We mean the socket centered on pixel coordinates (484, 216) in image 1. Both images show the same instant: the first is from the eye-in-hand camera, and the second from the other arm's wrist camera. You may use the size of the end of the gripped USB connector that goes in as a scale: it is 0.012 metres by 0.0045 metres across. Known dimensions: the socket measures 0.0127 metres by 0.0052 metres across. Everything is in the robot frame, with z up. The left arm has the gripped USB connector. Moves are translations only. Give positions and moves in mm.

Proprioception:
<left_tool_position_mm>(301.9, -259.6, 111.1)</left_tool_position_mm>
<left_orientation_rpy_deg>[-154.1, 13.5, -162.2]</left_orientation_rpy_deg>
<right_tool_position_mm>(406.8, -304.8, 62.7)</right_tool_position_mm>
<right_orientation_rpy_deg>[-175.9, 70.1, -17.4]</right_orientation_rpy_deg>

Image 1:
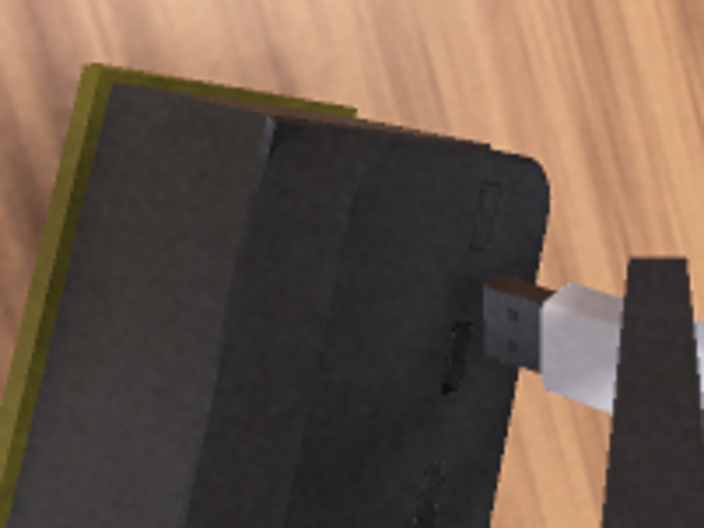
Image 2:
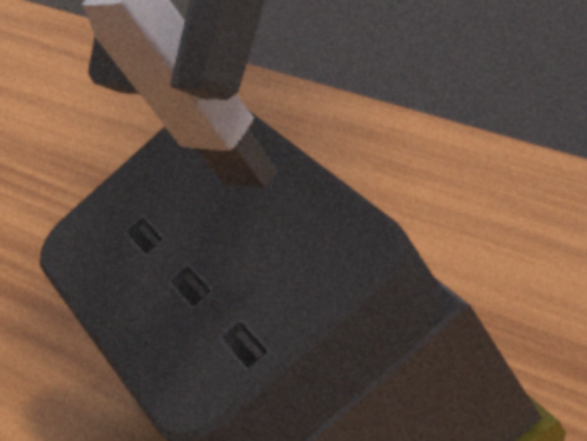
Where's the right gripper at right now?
(406.8, -304.8, 62.7)
